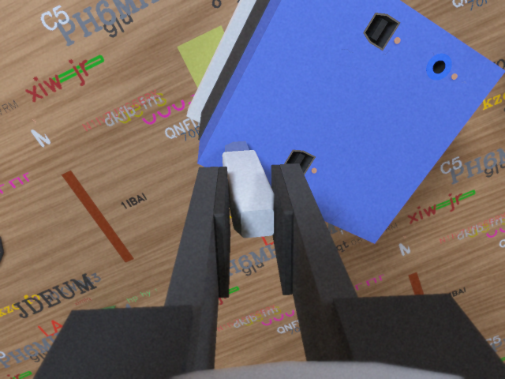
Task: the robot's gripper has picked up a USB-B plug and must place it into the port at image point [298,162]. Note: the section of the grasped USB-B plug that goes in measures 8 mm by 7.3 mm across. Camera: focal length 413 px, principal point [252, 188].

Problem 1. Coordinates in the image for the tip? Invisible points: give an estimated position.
[235, 152]
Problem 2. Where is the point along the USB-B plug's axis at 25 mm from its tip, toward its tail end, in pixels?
[244, 181]
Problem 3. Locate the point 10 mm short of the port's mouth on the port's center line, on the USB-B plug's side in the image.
[303, 173]
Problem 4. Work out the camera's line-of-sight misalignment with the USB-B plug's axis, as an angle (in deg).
21
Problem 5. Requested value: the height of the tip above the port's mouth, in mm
2
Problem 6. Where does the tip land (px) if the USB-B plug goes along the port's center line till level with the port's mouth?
[235, 150]
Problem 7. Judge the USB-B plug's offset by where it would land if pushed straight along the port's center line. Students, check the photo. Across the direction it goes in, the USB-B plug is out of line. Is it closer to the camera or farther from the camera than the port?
Closer
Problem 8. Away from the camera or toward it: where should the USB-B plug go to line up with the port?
Away from it
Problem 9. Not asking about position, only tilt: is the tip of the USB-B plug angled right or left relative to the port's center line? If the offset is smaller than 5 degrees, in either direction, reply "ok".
ok
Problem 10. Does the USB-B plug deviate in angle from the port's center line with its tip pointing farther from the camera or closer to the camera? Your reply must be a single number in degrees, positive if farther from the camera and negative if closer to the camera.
0
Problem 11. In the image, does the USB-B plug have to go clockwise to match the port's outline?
Yes.
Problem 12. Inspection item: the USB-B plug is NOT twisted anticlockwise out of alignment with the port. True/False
False
